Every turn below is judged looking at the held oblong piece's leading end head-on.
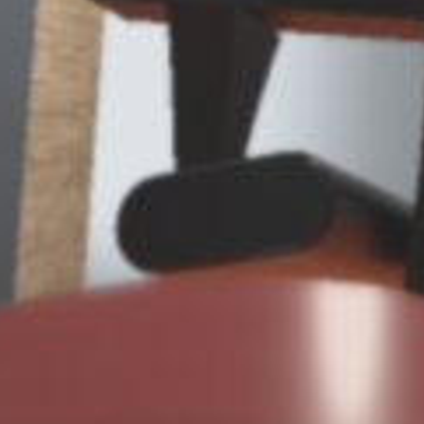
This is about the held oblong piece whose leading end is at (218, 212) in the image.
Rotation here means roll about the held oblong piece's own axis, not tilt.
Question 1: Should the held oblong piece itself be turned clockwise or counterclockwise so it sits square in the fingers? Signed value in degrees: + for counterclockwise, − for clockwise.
-16
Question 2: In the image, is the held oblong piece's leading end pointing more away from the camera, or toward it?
Toward
